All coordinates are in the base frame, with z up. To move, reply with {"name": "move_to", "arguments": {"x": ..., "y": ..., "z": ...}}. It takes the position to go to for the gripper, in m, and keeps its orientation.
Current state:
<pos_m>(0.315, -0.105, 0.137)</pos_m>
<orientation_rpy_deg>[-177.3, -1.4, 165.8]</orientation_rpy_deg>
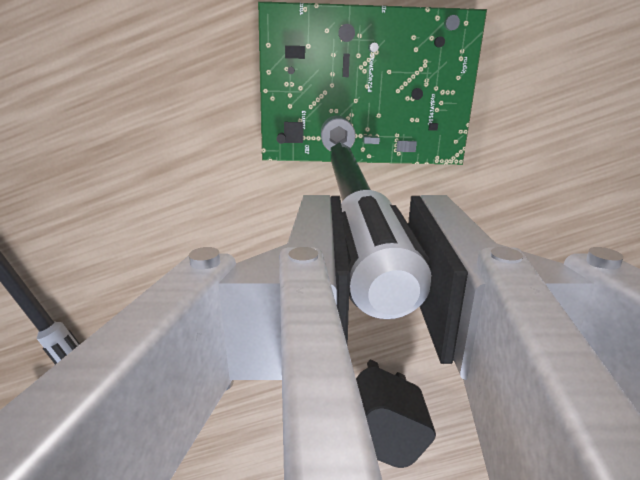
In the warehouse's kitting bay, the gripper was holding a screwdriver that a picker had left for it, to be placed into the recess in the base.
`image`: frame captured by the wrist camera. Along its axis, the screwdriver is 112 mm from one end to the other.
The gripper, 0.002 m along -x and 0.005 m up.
{"name": "move_to", "arguments": {"x": 0.313, "y": -0.105, "z": 0.142}}
